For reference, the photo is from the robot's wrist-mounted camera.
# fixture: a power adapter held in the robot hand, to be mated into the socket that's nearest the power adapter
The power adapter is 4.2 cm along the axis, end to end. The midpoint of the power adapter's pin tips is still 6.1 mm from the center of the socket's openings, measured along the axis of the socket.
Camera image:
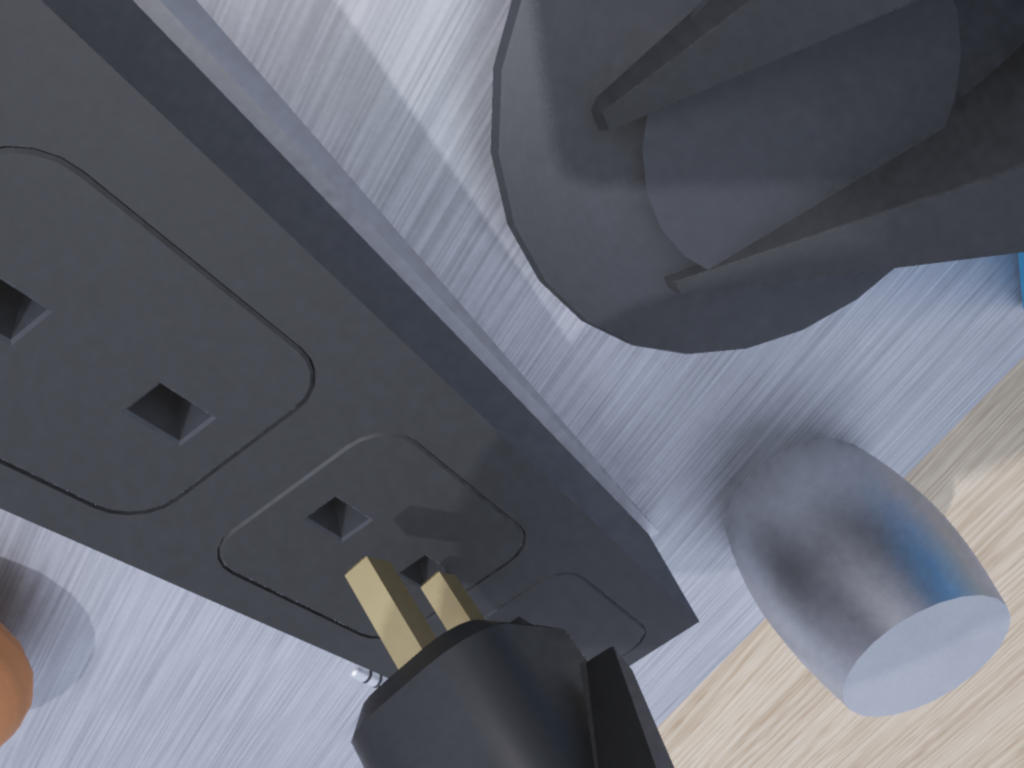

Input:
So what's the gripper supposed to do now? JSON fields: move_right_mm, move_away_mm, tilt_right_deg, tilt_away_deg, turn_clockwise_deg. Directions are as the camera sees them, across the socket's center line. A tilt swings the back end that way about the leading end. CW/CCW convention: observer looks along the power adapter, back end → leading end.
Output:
{"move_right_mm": -1.9, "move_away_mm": 0.9, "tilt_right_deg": -16, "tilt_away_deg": -14, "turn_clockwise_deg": 0}
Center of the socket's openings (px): (385, 548)
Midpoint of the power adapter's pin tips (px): (404, 572)
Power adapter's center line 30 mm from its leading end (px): (516, 753)
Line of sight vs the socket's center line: 52°
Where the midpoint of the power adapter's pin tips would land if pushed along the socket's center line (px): (396, 541)
